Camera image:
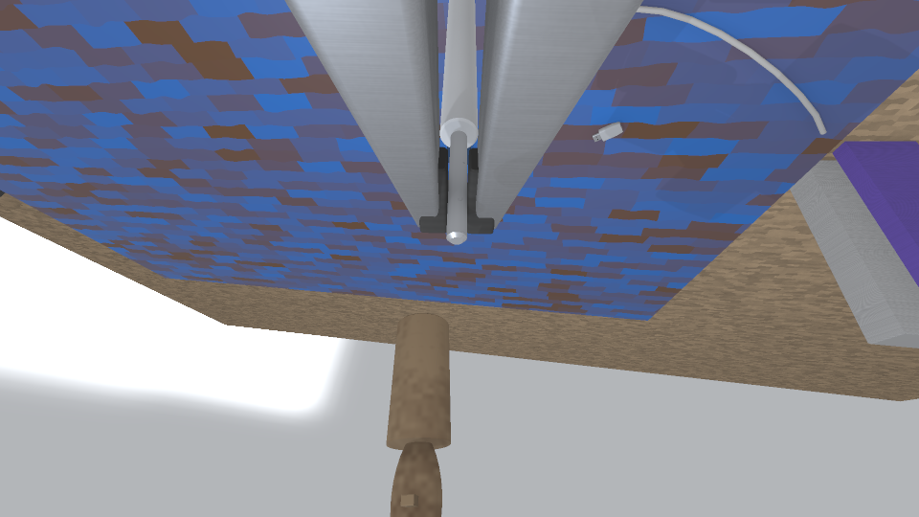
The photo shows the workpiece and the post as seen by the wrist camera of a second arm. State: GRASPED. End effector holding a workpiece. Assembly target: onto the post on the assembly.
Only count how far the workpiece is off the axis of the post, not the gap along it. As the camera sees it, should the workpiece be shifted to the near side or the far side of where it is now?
the far side

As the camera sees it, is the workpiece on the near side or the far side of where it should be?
the near side

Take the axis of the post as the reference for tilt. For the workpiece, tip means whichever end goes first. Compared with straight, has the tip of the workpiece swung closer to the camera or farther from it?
farther

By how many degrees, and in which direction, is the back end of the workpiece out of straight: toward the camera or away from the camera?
9°, toward the camera

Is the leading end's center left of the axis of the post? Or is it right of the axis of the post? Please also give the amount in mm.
6.5 mm left

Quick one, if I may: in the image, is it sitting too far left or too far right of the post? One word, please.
left

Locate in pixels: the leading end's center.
(423, 325)

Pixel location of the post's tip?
(456, 241)

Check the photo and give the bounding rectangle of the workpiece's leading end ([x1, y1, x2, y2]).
[397, 312, 448, 336]

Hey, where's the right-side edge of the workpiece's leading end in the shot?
(448, 325)

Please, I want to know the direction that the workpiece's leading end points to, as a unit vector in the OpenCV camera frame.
[-0.04, -0.77, 0.64]

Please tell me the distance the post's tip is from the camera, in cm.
8.1 cm

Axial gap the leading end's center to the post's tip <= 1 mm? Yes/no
no

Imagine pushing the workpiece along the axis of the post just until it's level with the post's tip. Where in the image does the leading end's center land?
(430, 228)
